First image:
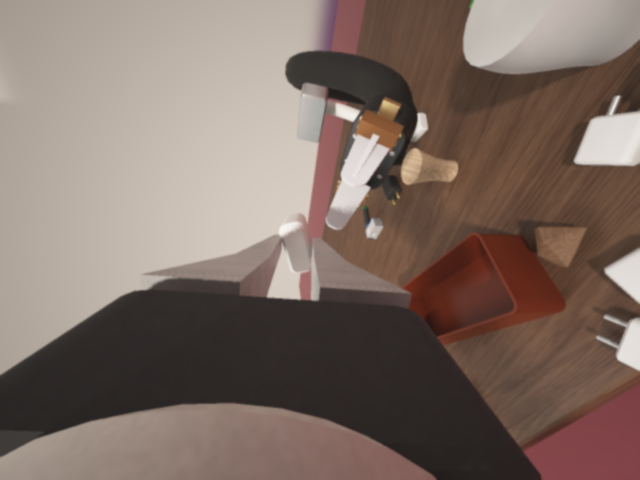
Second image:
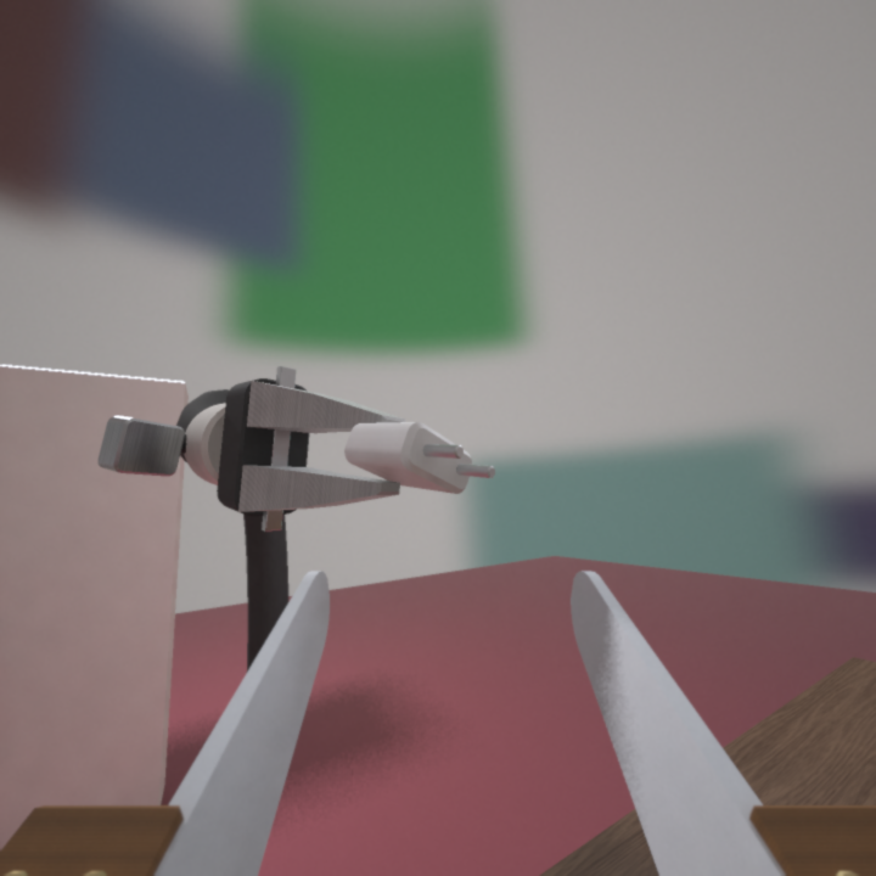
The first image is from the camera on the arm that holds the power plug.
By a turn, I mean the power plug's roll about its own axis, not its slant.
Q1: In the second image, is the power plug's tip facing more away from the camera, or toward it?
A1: Toward

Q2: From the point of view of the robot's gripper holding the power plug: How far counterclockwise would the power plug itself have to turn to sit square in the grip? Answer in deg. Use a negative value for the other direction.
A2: -18.5

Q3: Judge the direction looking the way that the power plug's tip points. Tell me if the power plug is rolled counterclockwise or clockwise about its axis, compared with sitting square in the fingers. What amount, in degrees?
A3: Counterclockwise, 18.5°
